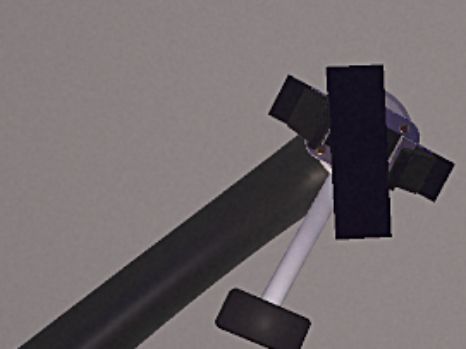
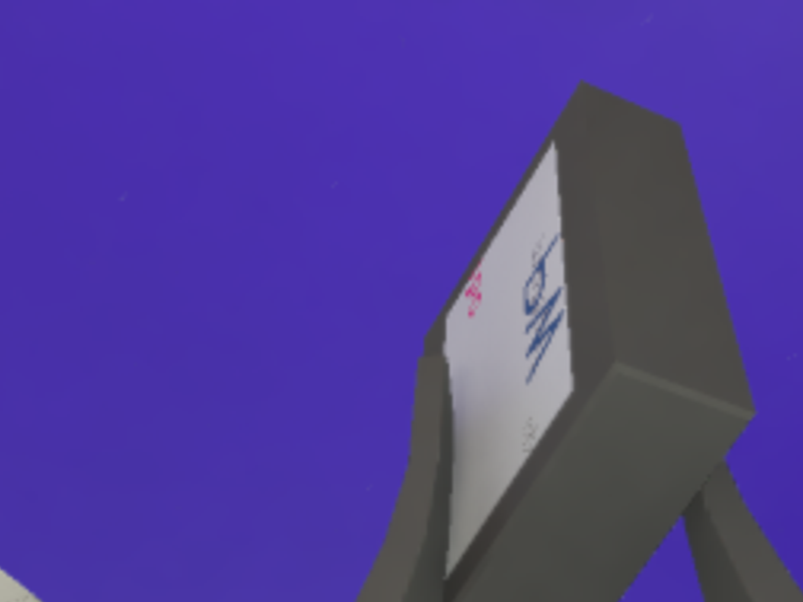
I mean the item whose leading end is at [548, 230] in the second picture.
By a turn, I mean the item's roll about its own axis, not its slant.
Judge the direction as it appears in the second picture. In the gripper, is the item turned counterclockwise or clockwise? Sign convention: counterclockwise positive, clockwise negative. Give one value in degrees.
-31

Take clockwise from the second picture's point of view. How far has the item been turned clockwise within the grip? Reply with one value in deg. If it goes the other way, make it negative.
31

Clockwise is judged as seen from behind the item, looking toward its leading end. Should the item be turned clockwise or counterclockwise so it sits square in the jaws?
Counterclockwise

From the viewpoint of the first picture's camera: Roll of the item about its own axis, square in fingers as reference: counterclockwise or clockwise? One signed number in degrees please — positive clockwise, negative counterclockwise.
-31
